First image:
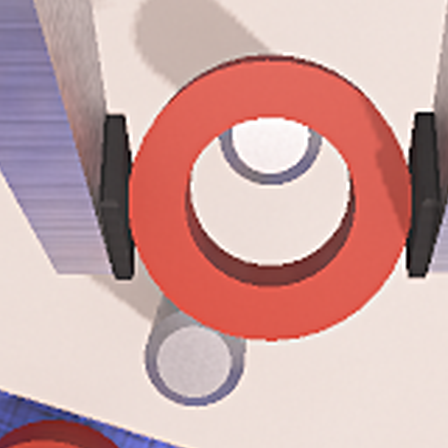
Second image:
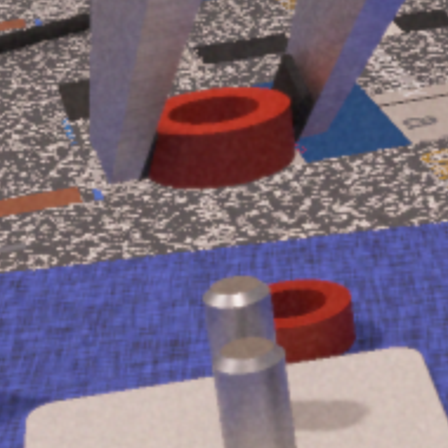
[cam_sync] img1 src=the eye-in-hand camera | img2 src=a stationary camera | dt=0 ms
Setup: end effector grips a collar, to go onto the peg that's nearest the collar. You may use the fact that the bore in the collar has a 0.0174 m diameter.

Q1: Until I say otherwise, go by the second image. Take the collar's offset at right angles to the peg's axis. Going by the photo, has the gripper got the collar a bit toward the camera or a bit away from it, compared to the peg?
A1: A bit away from the camera, 1.1 mm.
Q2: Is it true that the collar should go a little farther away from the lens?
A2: No
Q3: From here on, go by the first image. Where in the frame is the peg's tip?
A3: (270, 135)
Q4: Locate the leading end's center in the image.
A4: (270, 187)
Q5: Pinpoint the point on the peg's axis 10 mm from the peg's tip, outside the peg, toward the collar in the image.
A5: (270, 144)
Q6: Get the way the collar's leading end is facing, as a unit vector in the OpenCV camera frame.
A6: [-0.01, -0.20, 0.98]
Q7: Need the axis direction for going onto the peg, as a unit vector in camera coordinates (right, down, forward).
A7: [-0.01, -0.20, 0.98]
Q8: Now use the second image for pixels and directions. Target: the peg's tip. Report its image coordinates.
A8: (247, 348)
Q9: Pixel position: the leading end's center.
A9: (220, 163)
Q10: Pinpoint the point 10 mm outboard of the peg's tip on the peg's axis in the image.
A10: (240, 301)
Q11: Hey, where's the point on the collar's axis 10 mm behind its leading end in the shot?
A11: (214, 114)
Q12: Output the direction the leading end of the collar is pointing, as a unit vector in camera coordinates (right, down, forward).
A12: [0.08, 0.95, 0.31]
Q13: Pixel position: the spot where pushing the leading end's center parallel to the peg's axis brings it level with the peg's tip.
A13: (245, 346)
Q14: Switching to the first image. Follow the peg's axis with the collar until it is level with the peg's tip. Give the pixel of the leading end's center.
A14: (270, 143)
